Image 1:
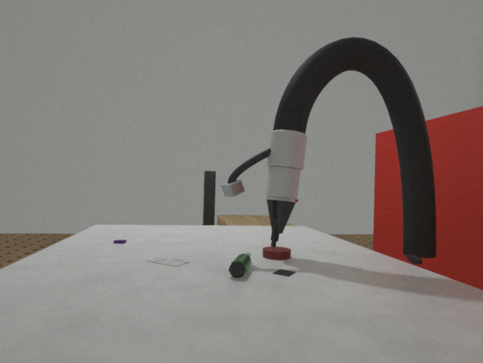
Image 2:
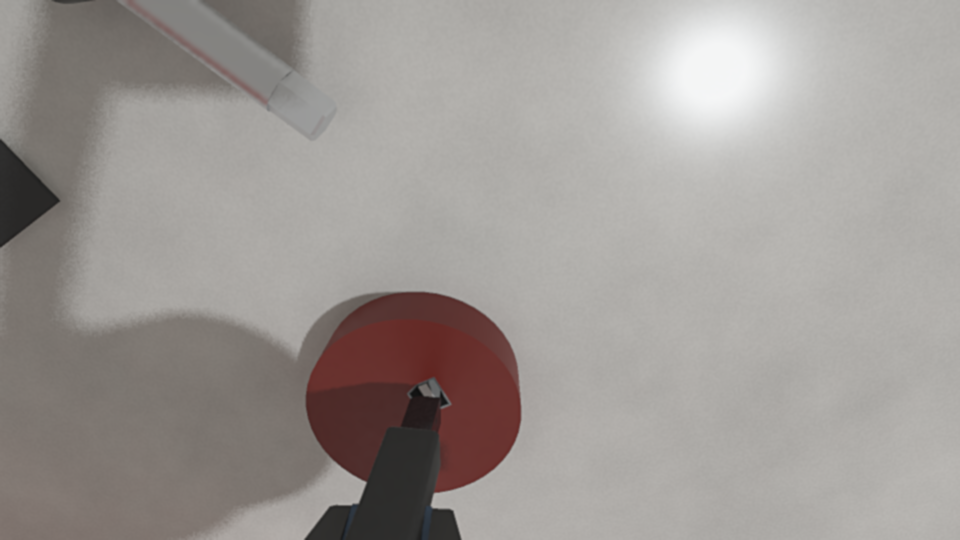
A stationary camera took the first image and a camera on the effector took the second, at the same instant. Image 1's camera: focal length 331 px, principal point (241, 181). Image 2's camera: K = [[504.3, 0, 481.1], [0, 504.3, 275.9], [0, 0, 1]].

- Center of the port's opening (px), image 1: (273, 248)
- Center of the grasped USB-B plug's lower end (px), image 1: (273, 246)
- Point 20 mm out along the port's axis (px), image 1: (273, 238)
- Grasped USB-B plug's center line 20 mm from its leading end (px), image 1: (274, 236)
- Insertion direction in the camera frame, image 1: [-0.03, 1.00, -0.01]
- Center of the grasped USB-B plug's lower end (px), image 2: (426, 407)
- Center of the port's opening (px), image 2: (428, 396)
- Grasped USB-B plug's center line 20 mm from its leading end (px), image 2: (405, 476)
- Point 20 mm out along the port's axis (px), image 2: (417, 455)
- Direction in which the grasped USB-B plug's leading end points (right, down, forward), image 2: [0.12, -0.48, 0.87]
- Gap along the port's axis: 4.2 mm
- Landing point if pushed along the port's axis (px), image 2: (428, 396)
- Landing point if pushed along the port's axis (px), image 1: (273, 248)

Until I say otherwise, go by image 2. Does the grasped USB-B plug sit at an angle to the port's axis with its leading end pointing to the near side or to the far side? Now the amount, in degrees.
6° to the near side

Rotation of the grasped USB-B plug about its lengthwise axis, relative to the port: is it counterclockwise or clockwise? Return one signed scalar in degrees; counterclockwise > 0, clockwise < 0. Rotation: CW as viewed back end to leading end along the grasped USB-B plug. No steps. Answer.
-28

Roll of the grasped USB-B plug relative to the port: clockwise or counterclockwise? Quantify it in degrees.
28° clockwise

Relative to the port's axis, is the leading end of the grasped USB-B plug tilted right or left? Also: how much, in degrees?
4° right

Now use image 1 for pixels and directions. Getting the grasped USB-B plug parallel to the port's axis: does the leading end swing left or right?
Right

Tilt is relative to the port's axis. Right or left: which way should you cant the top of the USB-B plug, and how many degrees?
Left, 7 degrees
